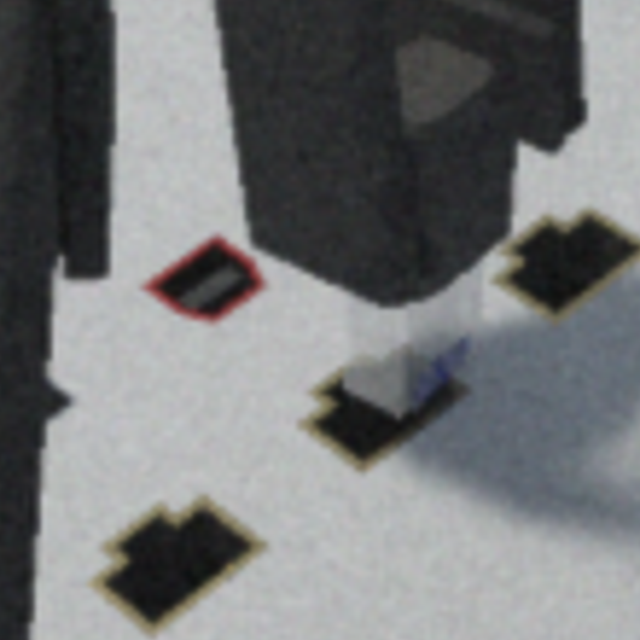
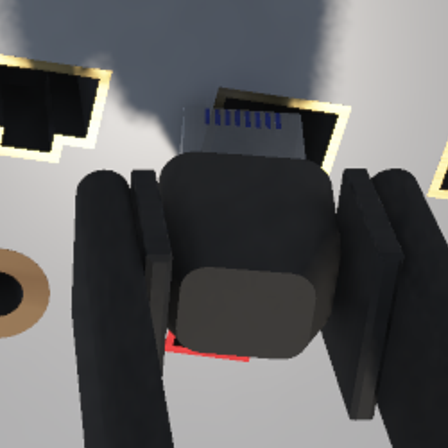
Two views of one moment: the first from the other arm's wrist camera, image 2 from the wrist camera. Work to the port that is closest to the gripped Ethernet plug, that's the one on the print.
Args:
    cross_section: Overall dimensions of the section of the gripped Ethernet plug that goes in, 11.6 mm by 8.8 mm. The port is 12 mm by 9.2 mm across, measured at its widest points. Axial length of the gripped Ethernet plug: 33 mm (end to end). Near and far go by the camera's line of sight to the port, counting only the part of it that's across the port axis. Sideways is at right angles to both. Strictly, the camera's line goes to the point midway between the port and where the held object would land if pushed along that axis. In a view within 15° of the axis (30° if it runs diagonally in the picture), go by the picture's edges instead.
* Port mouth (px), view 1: (384, 407)
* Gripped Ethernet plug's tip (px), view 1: (412, 372)
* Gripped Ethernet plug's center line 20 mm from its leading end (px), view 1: (419, 197)
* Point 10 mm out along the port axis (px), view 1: (376, 330)
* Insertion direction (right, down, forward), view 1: [0.10, 0.77, 0.63]
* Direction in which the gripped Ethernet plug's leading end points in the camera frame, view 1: [0.00, 0.83, 0.55]
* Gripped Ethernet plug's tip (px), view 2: (238, 138)
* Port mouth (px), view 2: (273, 135)
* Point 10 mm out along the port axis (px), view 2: (291, 183)
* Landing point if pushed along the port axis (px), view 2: (236, 131)
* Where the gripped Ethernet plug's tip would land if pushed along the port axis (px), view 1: (412, 383)

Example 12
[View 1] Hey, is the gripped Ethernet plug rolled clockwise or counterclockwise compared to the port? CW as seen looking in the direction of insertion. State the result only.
Counterclockwise

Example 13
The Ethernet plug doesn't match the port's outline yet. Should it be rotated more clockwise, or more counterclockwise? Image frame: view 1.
It should be rotated more clockwise.

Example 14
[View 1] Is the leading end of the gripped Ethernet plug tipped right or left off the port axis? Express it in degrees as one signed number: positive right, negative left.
-6

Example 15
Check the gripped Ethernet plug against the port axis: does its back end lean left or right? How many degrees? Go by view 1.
6° right

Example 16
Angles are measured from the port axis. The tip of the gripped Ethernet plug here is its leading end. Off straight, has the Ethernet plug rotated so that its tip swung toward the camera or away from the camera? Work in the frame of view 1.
Toward the camera

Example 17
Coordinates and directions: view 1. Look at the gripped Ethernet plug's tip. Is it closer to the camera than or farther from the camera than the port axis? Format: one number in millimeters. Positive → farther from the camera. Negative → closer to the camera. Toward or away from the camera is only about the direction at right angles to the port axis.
2.7
